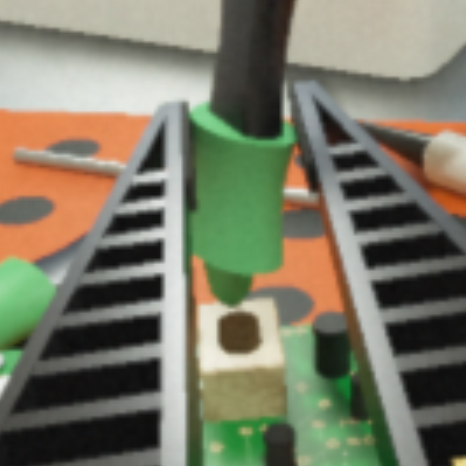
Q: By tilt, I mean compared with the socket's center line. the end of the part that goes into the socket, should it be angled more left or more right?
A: right

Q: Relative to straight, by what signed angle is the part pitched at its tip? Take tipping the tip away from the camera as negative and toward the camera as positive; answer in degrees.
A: +7.0°

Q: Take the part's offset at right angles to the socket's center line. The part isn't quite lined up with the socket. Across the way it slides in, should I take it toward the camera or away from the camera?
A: away

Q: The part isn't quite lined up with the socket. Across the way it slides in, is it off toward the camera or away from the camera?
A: toward

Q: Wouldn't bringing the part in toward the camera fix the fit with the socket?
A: No

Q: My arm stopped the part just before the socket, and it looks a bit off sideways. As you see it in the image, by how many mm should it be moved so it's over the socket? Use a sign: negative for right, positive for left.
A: -2 mm

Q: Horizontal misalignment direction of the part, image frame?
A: left

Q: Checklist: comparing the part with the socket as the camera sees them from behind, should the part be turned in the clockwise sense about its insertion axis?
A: Yes

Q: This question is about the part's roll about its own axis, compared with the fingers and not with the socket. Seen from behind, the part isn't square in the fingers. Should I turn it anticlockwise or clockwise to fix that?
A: clockwise

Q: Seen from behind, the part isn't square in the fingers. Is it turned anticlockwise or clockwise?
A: anticlockwise

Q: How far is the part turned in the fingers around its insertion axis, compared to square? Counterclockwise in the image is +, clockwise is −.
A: 22.1°
